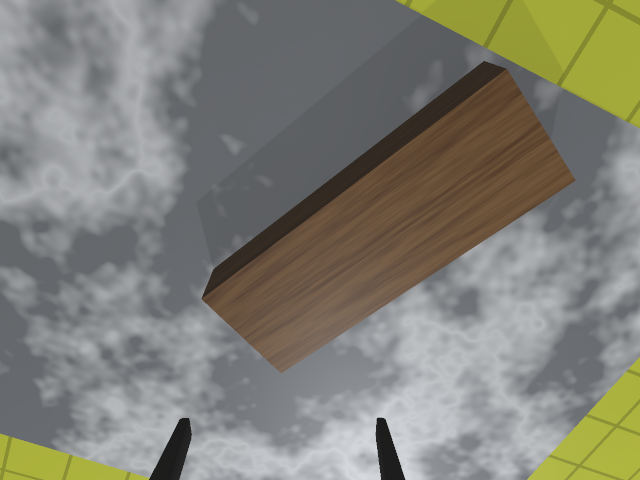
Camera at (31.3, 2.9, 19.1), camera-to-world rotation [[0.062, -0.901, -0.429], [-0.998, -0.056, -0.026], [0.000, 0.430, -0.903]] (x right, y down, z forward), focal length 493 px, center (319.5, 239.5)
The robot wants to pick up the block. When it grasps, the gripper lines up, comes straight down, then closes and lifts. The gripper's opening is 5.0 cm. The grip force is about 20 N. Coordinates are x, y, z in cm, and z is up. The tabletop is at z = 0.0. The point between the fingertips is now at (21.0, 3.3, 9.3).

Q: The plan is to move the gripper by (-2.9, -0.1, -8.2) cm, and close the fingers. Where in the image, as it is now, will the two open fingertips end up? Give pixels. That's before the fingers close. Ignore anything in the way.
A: (239, 332) and (352, 332)

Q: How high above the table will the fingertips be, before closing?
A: 1.1 cm

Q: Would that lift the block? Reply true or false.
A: false
